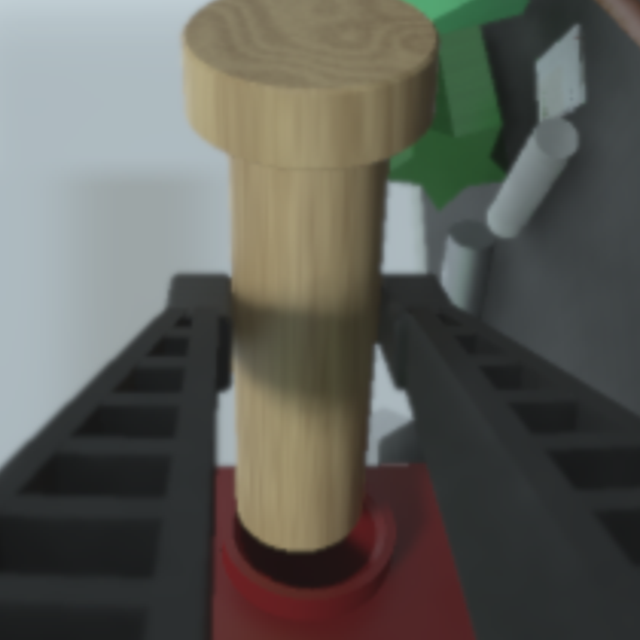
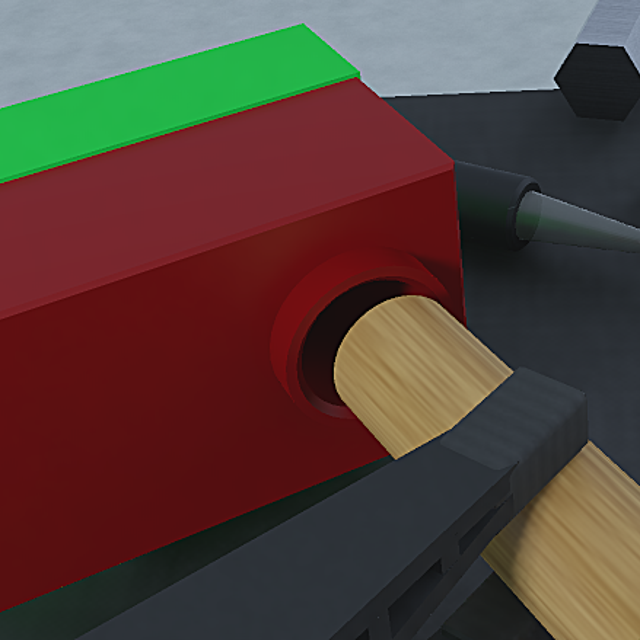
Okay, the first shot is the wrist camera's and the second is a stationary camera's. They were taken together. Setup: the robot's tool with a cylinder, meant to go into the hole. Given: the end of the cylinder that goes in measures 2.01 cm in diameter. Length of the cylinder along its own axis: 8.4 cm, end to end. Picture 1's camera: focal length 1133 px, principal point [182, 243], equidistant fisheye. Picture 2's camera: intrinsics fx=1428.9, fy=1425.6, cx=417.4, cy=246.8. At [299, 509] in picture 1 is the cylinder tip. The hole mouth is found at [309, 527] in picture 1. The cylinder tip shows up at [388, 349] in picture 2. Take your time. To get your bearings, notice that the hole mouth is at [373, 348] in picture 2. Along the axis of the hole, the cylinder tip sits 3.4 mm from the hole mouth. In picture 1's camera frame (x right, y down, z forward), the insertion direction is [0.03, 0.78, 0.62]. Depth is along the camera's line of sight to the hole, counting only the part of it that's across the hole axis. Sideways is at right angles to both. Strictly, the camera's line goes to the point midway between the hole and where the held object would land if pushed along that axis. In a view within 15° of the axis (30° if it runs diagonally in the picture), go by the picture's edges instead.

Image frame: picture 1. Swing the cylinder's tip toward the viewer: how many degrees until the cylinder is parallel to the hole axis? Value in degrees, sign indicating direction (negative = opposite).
-2

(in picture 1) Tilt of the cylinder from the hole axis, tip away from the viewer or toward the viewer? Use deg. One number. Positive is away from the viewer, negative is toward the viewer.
-2

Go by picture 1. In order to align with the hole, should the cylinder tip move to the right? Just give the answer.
yes

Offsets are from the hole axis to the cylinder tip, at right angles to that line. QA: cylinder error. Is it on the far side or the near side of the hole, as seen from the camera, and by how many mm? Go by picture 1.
Far side, 0.8 mm

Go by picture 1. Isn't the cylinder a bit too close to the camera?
No

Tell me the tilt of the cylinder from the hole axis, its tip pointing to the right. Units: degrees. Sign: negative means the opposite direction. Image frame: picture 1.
2
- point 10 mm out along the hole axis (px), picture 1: [312, 488]
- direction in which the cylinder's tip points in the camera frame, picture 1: [0.05, 0.81, 0.59]
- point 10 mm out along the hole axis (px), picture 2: [403, 384]
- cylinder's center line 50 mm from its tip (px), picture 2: [584, 547]
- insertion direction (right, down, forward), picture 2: [-0.46, -0.46, 0.76]
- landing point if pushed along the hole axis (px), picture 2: [378, 337]
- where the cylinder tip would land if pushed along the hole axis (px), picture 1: [298, 522]

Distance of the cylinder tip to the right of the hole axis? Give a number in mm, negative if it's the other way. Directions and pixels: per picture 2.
1.7

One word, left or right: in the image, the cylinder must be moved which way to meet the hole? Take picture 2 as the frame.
left
